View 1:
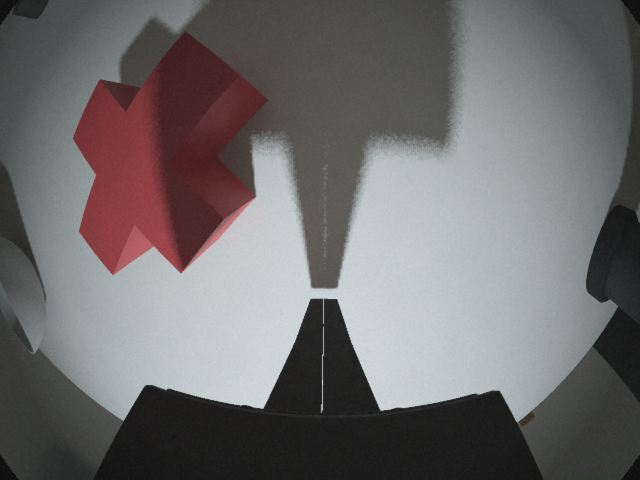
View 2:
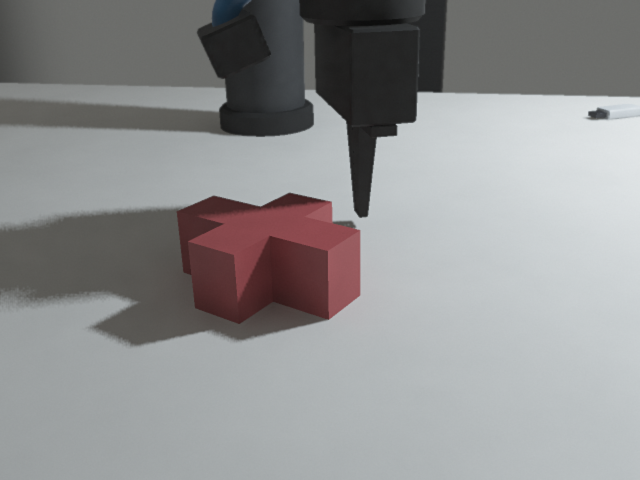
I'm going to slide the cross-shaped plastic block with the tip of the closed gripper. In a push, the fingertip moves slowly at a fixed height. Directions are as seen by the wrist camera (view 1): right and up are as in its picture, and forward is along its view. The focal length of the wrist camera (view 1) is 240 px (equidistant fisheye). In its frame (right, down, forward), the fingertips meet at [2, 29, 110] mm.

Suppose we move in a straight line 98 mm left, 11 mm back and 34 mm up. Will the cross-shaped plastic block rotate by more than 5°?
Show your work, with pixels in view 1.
The push goes from [323, 302] to [135, 230].
In view 1, it goes mostly left.
The center of mass is at [156, 163]. Projected to the push's height, it's at [172, 161].
The push's line passes below the center of mass.
Pushing left, below the center of mass, turns it clockwise.
Answer: Yes

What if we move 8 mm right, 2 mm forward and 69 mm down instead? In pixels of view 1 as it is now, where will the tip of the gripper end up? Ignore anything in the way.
[336, 412]

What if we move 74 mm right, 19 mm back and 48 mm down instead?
[466, 388]
